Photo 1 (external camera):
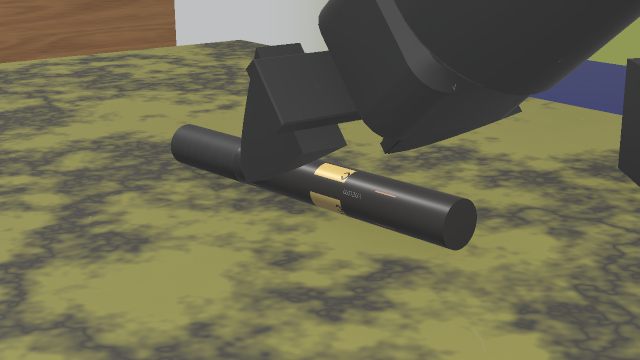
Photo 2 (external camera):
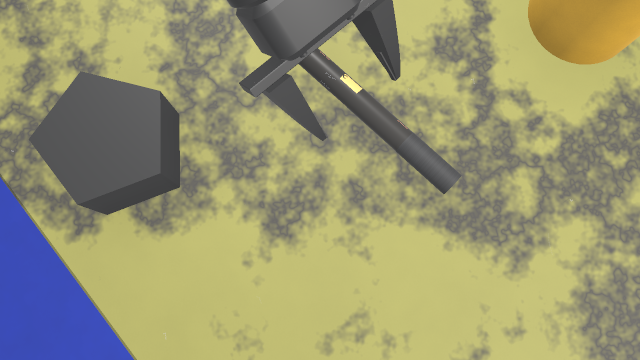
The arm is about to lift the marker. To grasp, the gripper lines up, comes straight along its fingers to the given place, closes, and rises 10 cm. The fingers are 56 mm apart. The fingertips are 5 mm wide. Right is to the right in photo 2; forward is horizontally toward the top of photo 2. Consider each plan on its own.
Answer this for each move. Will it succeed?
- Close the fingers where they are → No.
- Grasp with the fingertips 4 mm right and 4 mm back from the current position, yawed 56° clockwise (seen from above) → No.
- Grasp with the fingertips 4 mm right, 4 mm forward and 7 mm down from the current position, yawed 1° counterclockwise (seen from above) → Yes.
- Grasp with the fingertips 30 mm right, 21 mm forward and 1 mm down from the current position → No.
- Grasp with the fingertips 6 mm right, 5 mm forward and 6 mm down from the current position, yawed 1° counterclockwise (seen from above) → Yes.
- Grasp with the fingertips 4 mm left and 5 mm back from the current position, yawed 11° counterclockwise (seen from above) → No.
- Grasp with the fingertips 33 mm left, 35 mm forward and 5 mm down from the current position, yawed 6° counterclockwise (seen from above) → Yes.
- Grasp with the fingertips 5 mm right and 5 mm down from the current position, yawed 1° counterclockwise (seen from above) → Yes.
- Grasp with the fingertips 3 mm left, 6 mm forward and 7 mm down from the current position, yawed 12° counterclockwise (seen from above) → Yes.
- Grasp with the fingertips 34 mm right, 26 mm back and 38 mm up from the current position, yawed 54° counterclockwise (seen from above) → No.
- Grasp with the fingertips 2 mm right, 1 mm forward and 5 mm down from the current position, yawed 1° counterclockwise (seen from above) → Yes.
